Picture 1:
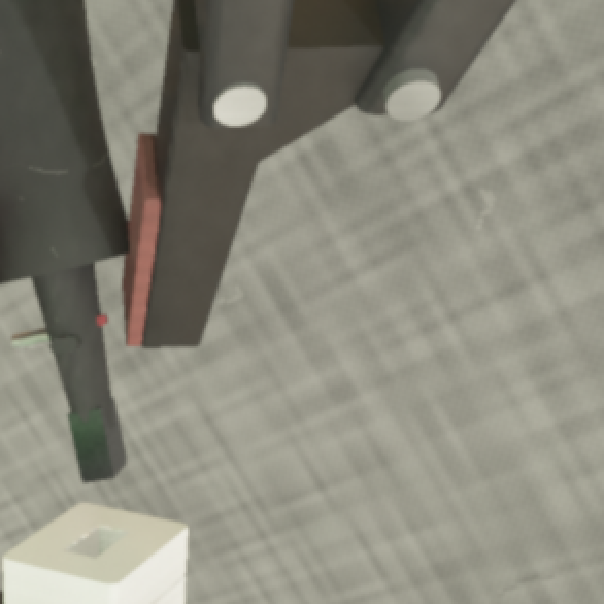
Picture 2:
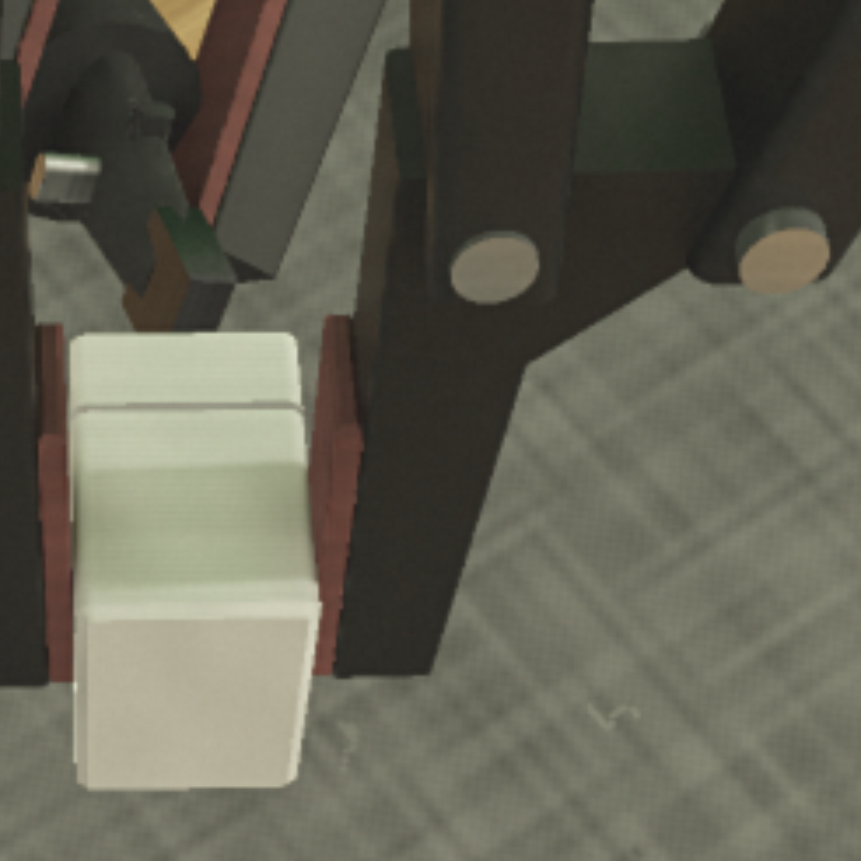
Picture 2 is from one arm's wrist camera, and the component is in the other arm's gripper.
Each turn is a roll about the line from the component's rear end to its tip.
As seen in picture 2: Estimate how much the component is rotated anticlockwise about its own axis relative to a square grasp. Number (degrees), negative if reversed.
16
